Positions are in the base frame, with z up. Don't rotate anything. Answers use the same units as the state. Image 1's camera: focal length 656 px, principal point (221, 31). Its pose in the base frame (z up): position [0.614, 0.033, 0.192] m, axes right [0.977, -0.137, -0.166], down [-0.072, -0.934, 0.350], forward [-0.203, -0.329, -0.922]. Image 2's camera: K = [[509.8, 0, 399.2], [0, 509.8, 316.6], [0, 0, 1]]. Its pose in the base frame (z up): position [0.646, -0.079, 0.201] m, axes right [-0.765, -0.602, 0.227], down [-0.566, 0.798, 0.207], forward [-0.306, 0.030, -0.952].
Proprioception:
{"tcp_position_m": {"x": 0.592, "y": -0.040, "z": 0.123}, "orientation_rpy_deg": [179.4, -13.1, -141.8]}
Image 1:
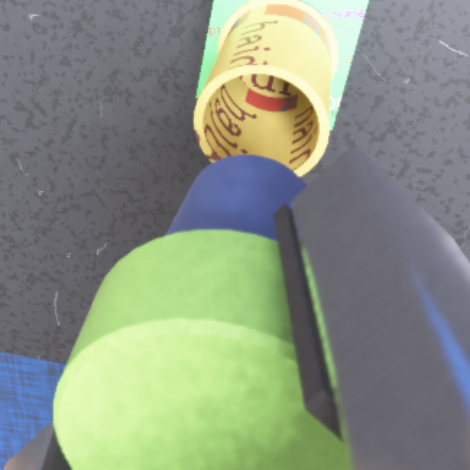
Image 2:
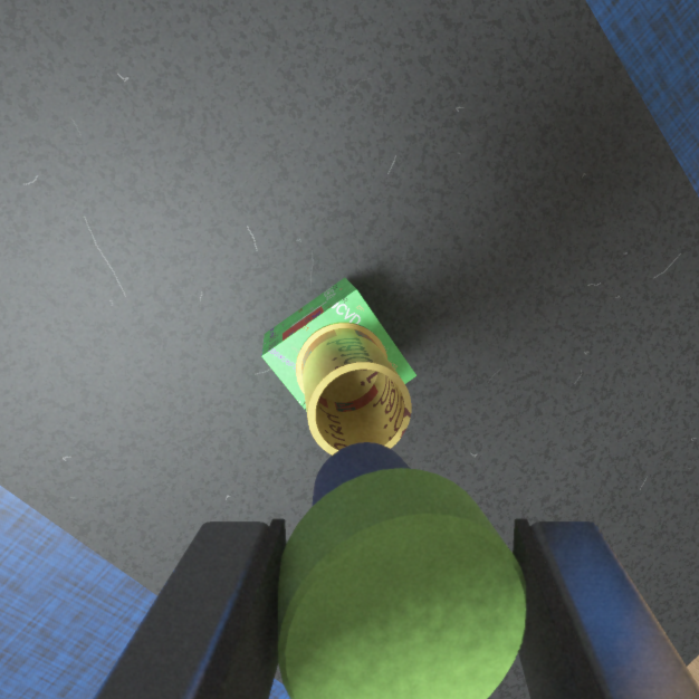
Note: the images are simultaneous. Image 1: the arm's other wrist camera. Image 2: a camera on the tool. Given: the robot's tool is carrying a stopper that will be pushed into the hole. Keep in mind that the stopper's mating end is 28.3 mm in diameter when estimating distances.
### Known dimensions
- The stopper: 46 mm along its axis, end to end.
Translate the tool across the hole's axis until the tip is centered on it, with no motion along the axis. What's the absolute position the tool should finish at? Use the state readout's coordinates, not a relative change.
{"x": 0.589, "y": -0.045, "z": 0.123}
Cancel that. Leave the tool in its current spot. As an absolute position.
{"x": 0.592, "y": -0.040, "z": 0.123}
